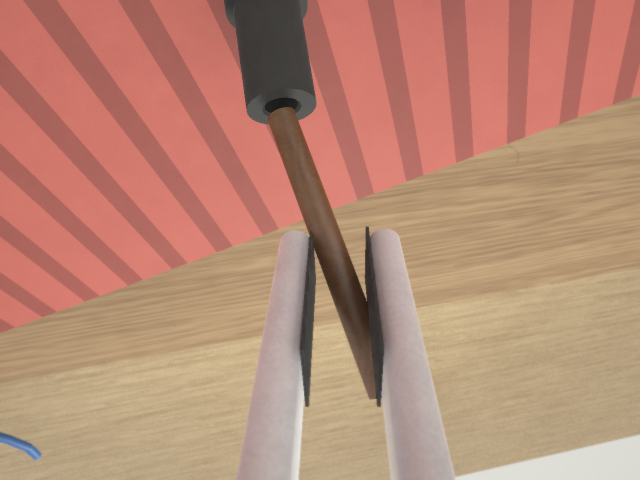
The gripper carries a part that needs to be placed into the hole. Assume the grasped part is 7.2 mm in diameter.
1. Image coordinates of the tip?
x=281, y=115
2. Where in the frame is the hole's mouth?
x=281, y=108
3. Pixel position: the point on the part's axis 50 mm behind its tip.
x=351, y=305
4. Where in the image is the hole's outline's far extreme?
x=283, y=116
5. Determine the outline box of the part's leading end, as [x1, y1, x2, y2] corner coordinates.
[267, 107, 294, 123]
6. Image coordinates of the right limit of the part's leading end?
x=294, y=111
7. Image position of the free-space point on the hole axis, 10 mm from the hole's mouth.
x=287, y=145
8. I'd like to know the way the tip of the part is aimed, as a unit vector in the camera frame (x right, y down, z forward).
[-0.34, -0.92, 0.18]
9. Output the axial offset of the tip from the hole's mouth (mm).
2 mm
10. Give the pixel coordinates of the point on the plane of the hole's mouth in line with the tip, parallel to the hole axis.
x=279, y=108
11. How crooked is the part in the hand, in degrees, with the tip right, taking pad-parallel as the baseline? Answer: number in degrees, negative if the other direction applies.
-19
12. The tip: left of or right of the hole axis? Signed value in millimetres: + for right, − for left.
0
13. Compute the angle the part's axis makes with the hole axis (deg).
11 degrees
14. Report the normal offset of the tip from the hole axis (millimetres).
1 mm
